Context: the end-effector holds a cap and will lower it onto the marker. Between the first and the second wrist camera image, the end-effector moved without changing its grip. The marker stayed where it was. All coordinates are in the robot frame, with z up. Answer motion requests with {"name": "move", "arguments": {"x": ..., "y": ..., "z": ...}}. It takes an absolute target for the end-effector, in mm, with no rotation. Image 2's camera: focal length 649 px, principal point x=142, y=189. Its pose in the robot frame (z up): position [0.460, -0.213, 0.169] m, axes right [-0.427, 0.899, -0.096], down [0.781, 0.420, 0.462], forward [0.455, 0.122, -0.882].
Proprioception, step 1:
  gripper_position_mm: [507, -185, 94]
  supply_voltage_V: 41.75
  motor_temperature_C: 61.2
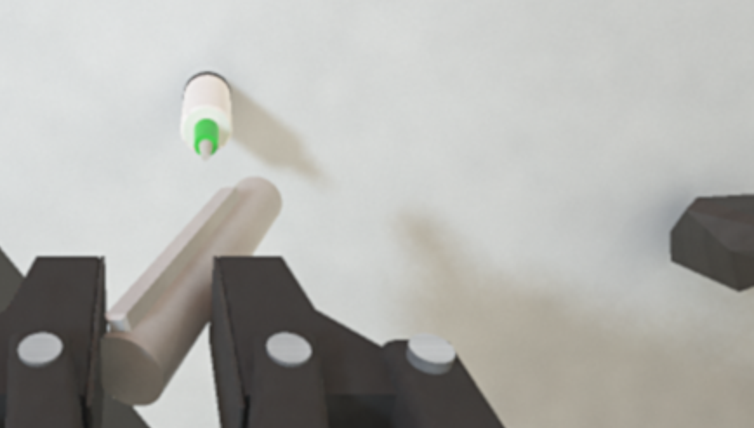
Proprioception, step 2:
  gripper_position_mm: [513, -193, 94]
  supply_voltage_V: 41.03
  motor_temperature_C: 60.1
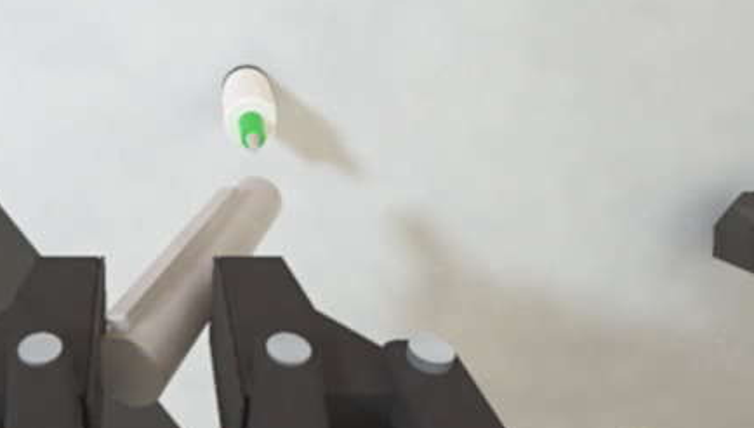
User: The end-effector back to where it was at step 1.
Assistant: {"name": "move", "arguments": {"x": 507, "y": -185, "z": 94}}
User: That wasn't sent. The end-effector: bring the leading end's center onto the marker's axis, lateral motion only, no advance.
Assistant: {"name": "move", "arguments": {"x": 510, "y": -194, "z": 94}}
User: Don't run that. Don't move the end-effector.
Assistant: {"name": "move", "arguments": {"x": 513, "y": -193, "z": 94}}
